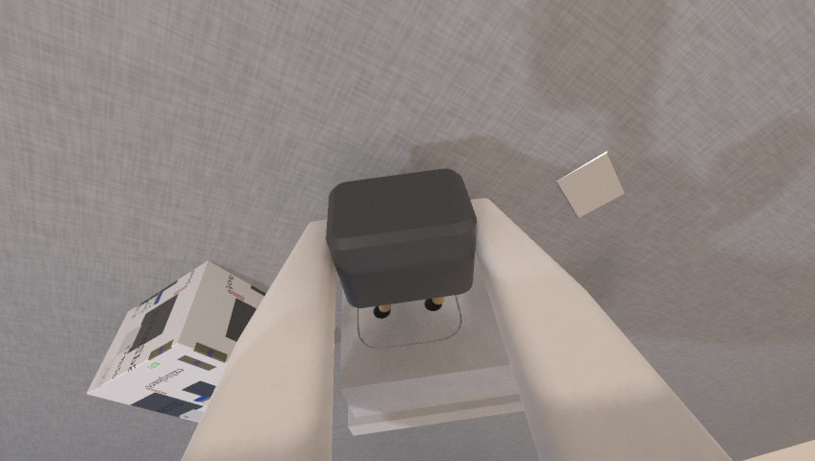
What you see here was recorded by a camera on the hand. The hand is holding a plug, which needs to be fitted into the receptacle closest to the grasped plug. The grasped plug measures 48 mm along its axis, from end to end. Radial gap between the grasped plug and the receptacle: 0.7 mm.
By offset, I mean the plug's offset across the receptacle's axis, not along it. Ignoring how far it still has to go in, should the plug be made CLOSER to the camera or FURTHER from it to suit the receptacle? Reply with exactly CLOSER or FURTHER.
FURTHER
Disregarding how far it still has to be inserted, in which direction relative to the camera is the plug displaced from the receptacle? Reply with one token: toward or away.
toward
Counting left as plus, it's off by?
-1.7 mm
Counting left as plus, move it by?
1.7 mm
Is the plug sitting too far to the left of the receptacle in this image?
No
